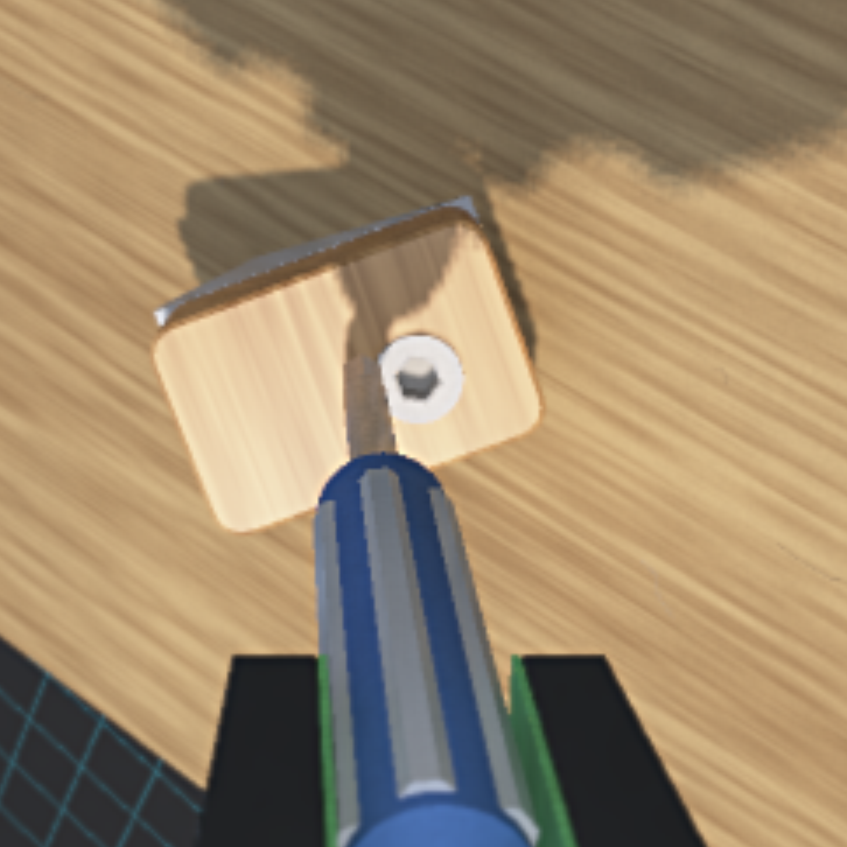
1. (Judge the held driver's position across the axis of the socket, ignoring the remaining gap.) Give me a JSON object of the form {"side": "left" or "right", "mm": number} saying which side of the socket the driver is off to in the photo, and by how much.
{"side": "left", "mm": 7.7}

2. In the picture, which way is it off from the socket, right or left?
left

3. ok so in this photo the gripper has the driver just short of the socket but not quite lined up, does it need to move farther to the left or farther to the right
farther to the right

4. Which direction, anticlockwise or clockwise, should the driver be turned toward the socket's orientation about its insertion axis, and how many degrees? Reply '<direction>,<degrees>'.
anticlockwise,21

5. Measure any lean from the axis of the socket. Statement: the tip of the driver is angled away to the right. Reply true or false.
false

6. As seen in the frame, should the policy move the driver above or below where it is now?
Below

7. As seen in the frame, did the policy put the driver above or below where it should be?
Above

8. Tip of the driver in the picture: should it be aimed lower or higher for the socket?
lower

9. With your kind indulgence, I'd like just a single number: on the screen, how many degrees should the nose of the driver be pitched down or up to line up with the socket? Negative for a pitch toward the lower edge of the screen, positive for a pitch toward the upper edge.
-6°

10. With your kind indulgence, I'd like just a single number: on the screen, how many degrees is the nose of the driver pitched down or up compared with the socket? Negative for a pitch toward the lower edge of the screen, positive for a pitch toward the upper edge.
+6°
